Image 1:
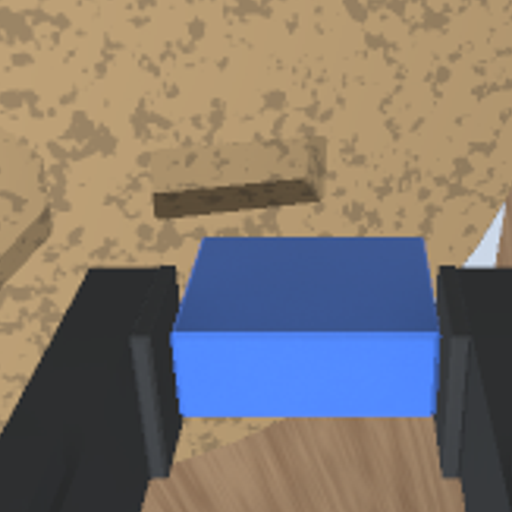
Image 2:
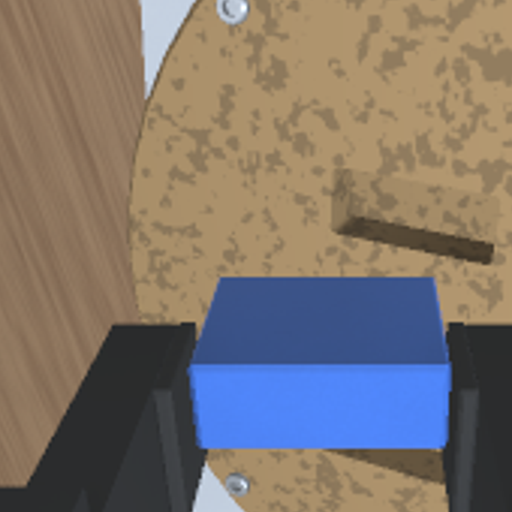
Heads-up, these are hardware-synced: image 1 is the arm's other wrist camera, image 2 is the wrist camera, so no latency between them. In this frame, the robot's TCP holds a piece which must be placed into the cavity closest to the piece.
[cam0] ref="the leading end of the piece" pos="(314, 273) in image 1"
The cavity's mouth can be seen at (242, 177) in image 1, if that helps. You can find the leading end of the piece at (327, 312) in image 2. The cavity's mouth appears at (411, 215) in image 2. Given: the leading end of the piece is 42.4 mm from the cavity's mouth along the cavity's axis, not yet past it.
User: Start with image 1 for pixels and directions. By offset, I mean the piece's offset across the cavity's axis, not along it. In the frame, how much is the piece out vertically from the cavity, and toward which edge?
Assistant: 2.4 mm, toward the top edge
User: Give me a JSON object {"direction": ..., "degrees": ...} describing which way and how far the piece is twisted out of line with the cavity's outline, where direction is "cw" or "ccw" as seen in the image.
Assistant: {"direction": "ccw", "degrees": 3}
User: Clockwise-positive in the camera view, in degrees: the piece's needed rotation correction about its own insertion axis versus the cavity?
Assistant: 3°
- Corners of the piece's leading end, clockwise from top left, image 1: (207, 238), (419, 238), (416, 305), (213, 305)
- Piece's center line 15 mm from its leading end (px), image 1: (310, 326)
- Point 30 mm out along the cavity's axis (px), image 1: (286, 249)
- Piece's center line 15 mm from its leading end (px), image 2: (324, 361)
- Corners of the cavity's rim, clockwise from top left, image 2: (333, 166), (501, 197), (491, 266), (330, 232)
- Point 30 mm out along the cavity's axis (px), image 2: (359, 271)
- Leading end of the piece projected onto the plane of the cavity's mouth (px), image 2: (407, 226)
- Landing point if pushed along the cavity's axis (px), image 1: (245, 165)
